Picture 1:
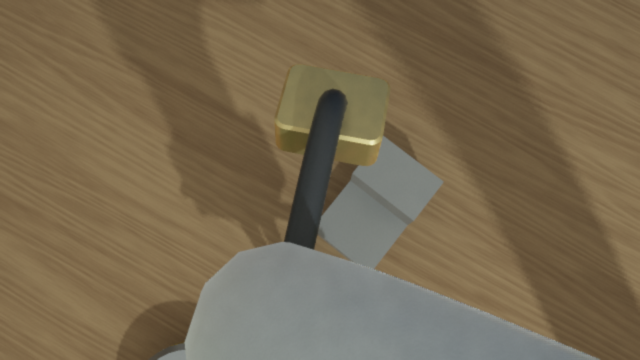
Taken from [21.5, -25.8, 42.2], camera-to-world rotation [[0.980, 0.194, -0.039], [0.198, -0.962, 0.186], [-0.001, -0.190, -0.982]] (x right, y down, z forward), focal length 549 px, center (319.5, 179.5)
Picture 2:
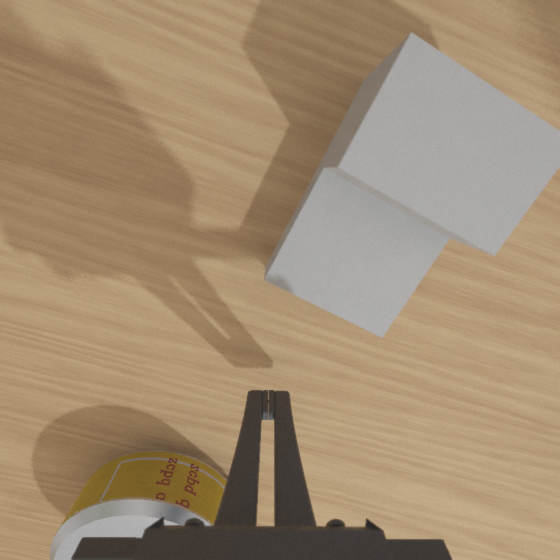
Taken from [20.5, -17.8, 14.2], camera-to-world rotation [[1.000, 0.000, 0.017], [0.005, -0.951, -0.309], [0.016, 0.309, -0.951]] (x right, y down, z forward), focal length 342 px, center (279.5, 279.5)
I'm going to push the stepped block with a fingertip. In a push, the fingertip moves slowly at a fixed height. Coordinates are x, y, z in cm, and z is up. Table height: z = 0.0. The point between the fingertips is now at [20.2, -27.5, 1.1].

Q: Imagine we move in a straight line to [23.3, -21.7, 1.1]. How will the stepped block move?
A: It slides along with almost no turn.

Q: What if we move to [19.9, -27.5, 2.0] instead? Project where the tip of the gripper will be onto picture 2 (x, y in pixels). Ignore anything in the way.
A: [261, 407]

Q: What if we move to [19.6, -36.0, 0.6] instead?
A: [257, 522]

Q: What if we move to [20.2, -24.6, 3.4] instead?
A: [267, 364]

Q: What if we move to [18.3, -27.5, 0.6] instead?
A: [228, 387]
